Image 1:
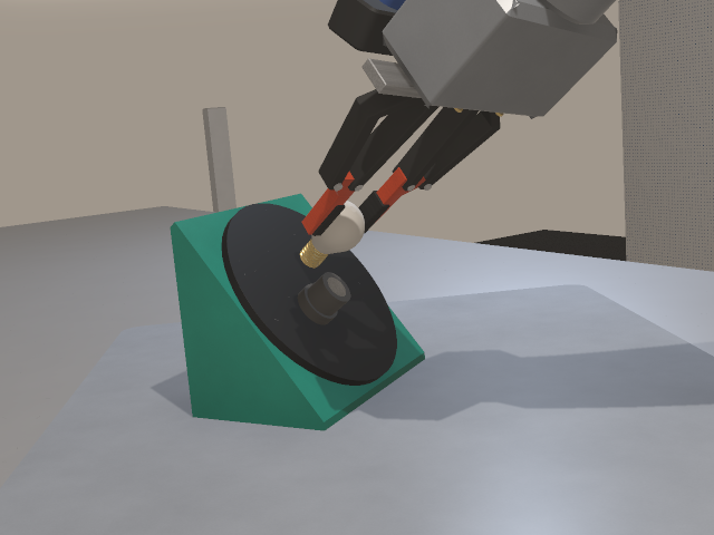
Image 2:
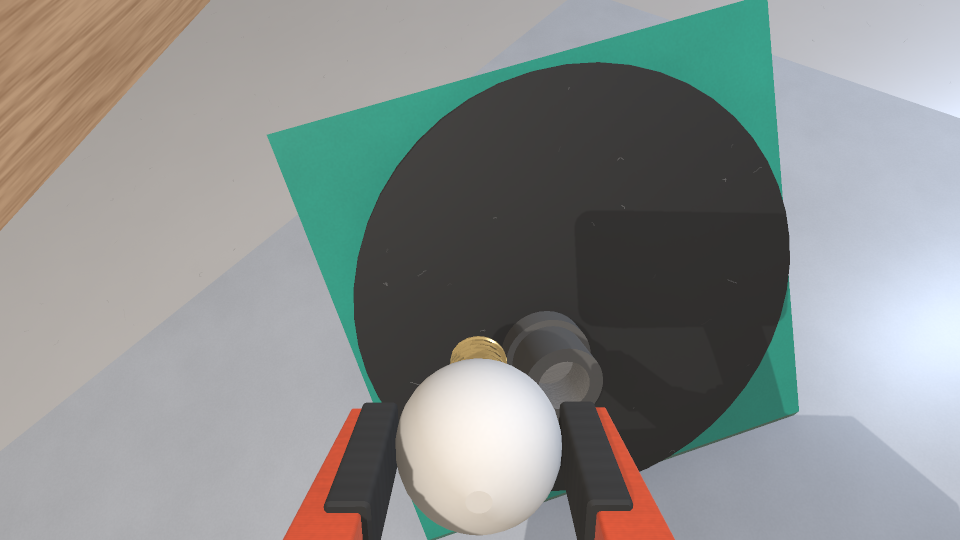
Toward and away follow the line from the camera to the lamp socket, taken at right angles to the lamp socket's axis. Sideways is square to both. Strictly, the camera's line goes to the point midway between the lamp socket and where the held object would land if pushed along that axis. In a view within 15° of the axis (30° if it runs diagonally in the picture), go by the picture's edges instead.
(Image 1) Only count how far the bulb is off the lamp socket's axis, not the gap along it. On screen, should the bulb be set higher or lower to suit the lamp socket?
lower
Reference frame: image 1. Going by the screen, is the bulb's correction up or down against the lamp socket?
The correction is down on the screen.
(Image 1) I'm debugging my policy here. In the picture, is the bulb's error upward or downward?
Upward
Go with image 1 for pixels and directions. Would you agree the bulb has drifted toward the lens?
Yes
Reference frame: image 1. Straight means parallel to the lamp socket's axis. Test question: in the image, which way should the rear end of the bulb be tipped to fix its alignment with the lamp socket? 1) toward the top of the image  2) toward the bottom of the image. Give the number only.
2
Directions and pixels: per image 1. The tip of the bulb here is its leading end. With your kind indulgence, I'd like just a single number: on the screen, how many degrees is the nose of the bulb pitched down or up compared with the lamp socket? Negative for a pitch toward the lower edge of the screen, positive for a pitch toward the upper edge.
-3.8°
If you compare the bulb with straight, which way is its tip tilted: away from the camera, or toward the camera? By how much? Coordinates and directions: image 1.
Away from the camera, 7.7 degrees
